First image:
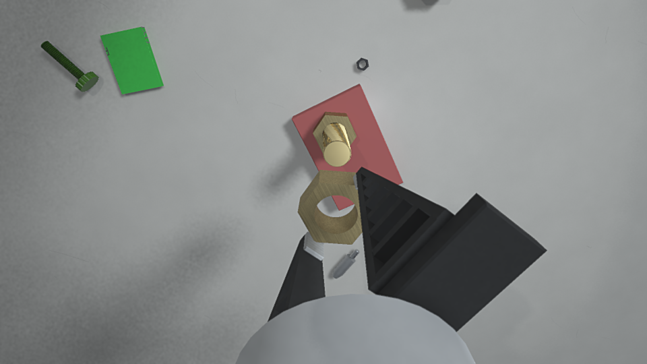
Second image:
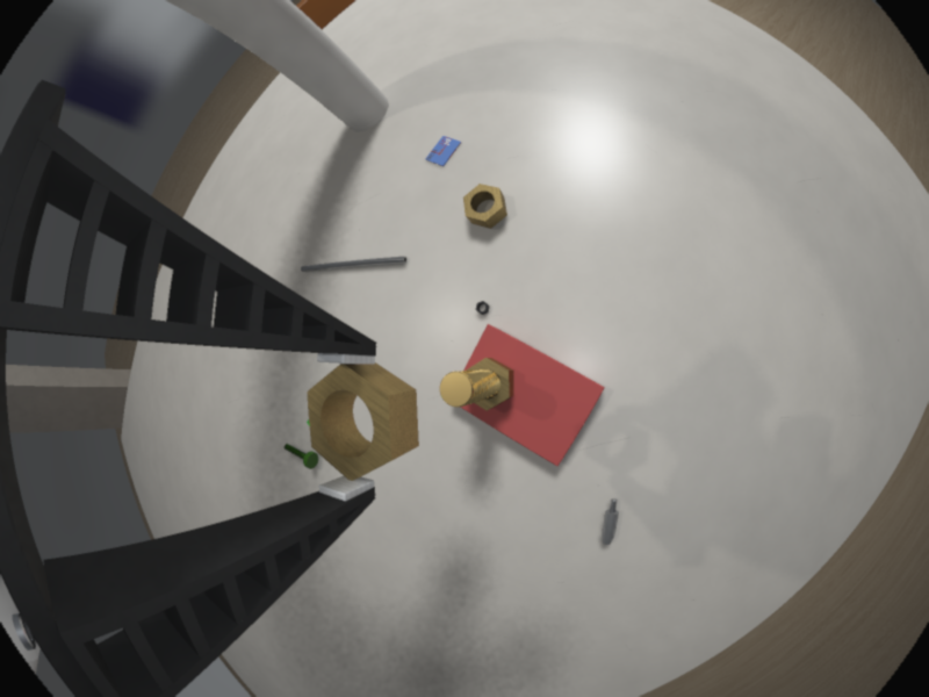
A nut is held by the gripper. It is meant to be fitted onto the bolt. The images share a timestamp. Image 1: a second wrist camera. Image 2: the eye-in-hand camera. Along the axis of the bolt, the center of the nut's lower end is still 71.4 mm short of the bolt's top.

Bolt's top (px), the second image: (455, 389)
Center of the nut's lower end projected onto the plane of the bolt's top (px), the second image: (454, 398)
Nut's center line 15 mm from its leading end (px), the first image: (336, 213)
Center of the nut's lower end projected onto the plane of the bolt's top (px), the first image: (332, 159)

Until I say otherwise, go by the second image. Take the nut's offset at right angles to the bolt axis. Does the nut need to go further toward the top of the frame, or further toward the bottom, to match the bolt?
Further toward the top

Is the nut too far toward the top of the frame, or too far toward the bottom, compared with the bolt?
Too far toward the bottom
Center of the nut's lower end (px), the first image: (335, 199)
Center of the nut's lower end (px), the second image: (376, 415)
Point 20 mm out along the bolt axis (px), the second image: (440, 391)
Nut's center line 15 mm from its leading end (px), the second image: (349, 423)
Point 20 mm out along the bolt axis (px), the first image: (338, 162)
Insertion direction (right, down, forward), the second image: [0.35, 0.05, 0.94]

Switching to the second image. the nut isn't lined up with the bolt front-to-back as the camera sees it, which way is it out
back, away from the camera

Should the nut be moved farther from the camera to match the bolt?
No
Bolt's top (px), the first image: (337, 154)

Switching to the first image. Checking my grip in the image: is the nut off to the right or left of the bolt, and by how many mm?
Left, 4 mm
